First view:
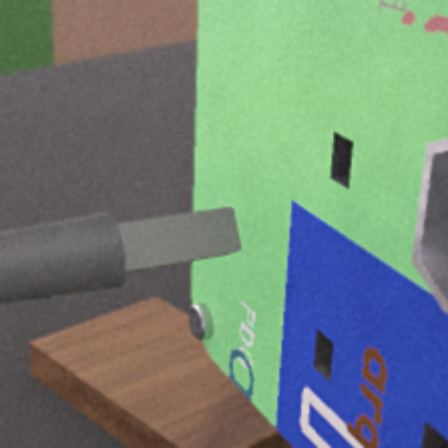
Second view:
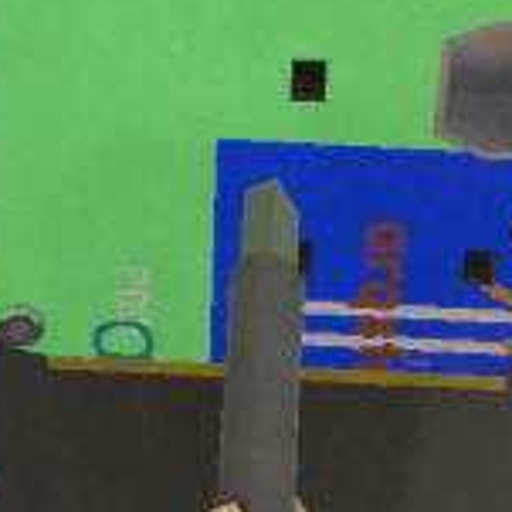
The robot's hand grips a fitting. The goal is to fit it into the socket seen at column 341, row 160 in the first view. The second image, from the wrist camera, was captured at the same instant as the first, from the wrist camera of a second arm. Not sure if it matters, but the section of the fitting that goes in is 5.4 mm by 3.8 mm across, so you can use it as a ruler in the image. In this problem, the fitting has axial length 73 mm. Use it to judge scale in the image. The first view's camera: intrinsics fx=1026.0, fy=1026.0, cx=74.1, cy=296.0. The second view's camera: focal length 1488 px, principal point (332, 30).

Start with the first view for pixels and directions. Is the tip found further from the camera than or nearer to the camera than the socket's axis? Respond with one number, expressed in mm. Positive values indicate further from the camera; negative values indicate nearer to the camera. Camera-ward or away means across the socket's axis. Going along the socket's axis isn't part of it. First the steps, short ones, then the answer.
The first view: tip at (231, 230), socket at (341, 160)
The second view: tip at (272, 198), socket at (308, 80)
Let g be the gap along the axis, d the offset away from the first view's camera, and s the offset downward in the first view
s ≈ 6.1 mm
In the first view it looks 13.3 mm out along the axis: 0.85 g + 0.52 d - 0.02 s = 13.3
In the second view it looks -3.7 mm across the axis (right is positive): -0.93 d + 0.37 s = -3.7
Solving: g = 11.9 mm, d = 6.4 mm
=> 6.4

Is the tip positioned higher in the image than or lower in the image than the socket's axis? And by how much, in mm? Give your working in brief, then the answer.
Tip at (231, 230), socket at (341, 160)
Gap along the axis ≈ 11.8 mm
Pushed straight in, it lands at (320, 216)
Its miss has a component of 51.7 px toward the bottom of the picture
Scale that way ≈ 8.5 px/mm
Offset = 51.7 / 8.5 = 6.1 mm
=> Lower, 6.1 mm

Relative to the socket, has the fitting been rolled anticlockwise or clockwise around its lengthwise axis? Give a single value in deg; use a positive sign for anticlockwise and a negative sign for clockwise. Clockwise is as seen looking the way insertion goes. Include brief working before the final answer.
Across its tip, its midline runs from (228, 210) to (235, 250)
Matched to the socket, that would run from (232, 211) to (231, 249)
So it's rolled about 29° anticlockwise
=> 29
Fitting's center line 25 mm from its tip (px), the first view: (28, 264)
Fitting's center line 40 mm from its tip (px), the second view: (257, 473)
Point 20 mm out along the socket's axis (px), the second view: (306, 183)
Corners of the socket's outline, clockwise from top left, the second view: (291, 58), (328, 60), (325, 102), (289, 100)
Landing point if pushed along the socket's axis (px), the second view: (275, 138)

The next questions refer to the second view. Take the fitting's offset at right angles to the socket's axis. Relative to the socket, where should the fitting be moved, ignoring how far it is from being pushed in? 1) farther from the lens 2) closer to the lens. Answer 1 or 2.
2

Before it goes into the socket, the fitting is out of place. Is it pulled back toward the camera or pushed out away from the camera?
Pushed out
